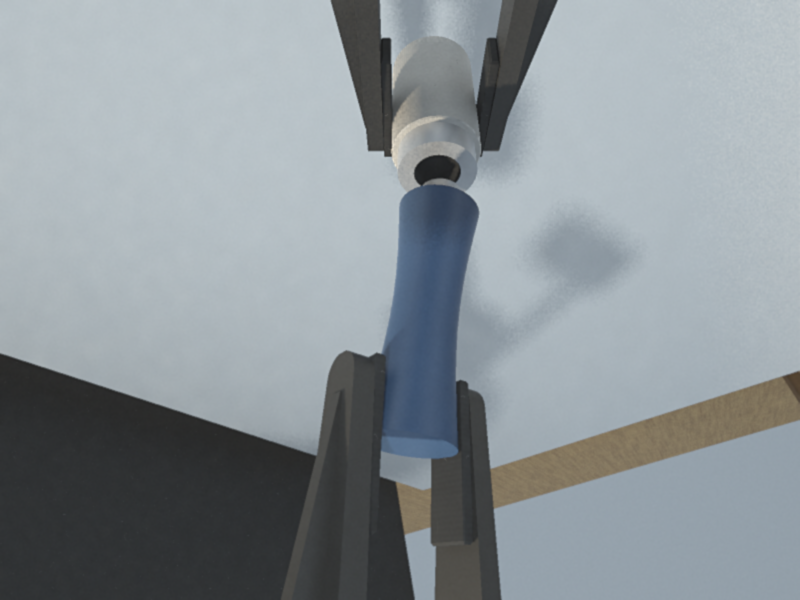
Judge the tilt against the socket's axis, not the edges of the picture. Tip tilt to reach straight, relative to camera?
3° away from the camera.

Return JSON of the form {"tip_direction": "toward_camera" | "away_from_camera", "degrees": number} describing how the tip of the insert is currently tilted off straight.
{"tip_direction": "toward_camera", "degrees": 3}

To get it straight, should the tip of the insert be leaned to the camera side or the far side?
Lean it 3° to the far side.

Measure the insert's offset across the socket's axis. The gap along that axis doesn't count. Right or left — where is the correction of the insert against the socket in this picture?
Left

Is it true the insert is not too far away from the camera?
No

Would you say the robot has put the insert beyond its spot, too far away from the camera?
Yes

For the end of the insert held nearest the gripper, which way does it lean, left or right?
left

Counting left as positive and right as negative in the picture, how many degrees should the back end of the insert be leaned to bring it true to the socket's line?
-9°

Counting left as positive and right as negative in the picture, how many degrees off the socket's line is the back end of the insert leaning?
9°
